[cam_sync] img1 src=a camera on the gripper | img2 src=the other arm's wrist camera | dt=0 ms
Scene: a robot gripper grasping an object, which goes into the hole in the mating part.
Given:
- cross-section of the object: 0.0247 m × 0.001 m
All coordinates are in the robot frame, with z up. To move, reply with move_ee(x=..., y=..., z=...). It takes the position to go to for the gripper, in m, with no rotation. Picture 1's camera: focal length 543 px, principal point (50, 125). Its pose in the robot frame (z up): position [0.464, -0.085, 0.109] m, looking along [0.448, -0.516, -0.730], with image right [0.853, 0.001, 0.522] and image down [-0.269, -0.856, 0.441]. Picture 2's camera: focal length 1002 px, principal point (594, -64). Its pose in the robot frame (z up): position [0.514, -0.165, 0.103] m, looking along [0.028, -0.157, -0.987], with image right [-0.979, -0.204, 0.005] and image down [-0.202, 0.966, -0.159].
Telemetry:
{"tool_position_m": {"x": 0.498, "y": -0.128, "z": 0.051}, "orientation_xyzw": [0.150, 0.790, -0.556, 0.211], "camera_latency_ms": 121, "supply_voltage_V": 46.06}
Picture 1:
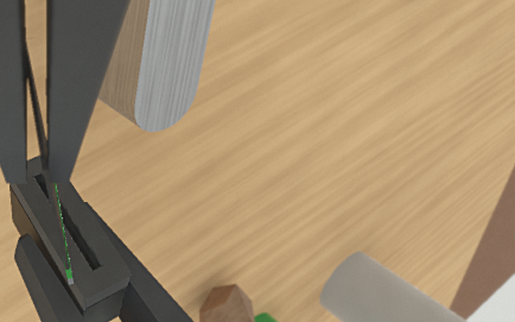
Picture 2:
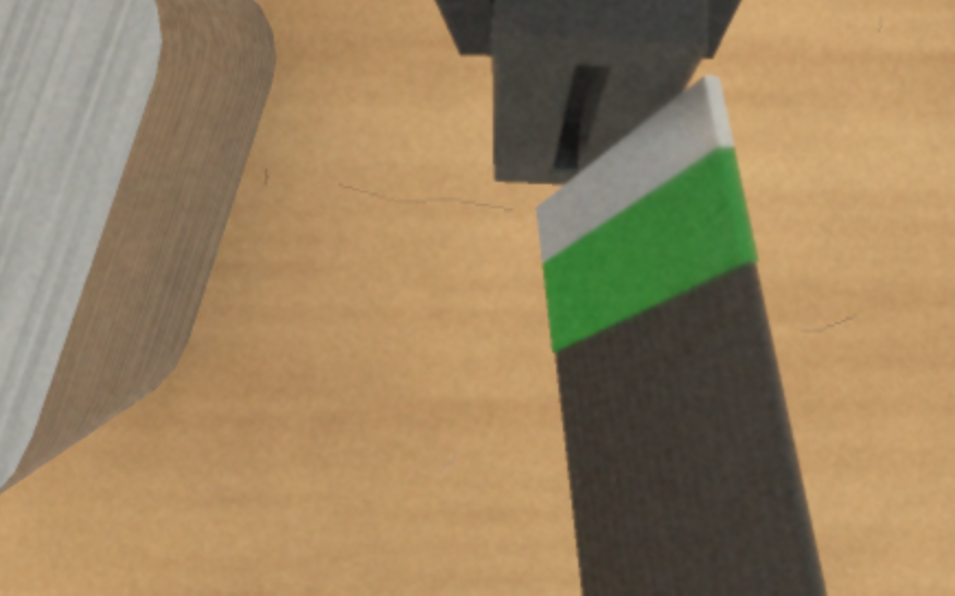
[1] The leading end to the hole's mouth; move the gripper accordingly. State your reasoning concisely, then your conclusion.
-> Now at {"x": 0.498, "y": -0.128, "z": 0.051}
Move by {"x": 0.003, "y": -0.001, "z": -0.002}
x: 0.498 + 0.003 = 0.501
y: -0.128 - 0.001 = -0.129
z: 0.051 - 0.002 = 0.049
Answer: move_ee(x=0.501, y=-0.129, z=0.049)
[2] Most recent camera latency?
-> 121 ms
